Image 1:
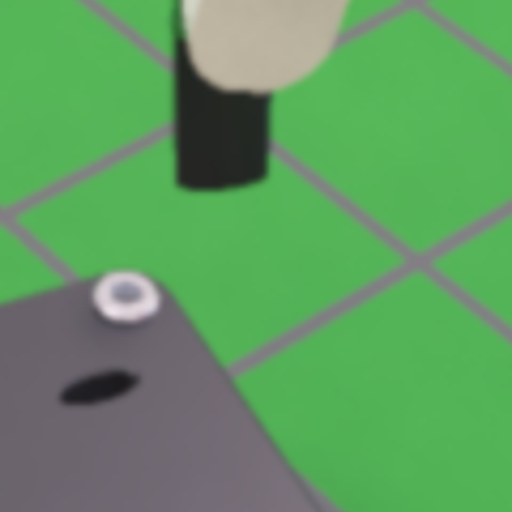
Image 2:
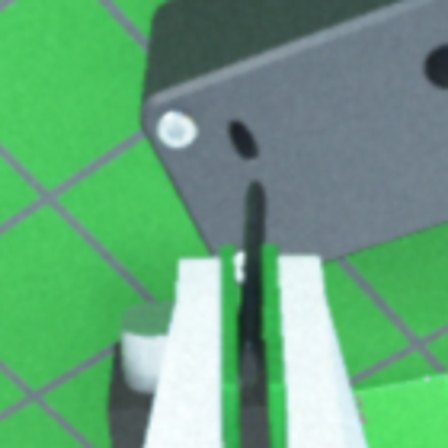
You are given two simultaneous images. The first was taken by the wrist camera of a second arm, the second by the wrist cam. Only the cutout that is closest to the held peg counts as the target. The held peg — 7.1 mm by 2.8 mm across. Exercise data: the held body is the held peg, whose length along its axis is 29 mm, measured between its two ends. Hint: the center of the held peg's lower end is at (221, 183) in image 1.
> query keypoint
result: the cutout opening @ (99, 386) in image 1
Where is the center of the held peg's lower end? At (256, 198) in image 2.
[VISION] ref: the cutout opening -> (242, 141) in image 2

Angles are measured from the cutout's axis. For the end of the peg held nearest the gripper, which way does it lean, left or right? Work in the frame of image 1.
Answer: left
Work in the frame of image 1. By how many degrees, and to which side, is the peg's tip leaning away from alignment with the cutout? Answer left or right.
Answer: 7.9 degrees, right
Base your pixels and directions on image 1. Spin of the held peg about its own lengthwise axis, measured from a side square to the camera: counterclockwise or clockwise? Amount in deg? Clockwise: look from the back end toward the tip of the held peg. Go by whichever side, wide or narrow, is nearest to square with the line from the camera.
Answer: Counterclockwise, 7.2°
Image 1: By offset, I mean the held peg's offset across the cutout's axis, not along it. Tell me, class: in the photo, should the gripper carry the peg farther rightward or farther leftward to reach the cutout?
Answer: It should carry it farther leftward.
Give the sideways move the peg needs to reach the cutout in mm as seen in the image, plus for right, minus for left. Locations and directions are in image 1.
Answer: -7 mm
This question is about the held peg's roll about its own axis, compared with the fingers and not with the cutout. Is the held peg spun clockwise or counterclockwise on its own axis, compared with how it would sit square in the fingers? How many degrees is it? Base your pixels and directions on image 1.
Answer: Counterclockwise, 0.3°
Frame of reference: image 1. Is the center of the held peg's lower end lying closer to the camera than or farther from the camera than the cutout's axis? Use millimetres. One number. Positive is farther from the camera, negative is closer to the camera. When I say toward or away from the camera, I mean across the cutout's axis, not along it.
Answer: -1
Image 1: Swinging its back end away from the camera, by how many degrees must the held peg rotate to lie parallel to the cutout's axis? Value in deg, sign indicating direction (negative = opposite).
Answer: -0.4
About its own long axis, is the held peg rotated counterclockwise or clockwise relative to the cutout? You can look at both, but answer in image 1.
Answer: Clockwise
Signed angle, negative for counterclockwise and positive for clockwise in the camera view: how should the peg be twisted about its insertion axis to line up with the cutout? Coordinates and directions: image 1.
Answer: -21.6°
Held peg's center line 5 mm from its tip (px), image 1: (222, 130)
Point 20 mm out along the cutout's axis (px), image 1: (125, 213)
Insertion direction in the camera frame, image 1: [-0.01, 0.59, 0.81]
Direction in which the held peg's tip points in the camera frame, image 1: [0.13, 0.61, 0.78]
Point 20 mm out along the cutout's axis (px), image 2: (242, 218)
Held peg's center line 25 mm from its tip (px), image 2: (249, 341)
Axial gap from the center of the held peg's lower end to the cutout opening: 25 mm
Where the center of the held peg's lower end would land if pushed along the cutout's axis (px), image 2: (255, 102)
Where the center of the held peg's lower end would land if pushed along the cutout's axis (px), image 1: (177, 404)
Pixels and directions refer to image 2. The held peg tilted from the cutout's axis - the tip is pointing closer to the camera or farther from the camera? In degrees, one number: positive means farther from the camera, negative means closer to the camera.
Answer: -7.7
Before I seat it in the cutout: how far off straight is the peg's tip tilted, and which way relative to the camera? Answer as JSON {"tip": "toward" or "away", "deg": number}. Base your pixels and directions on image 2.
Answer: {"tip": "toward", "deg": 7.7}
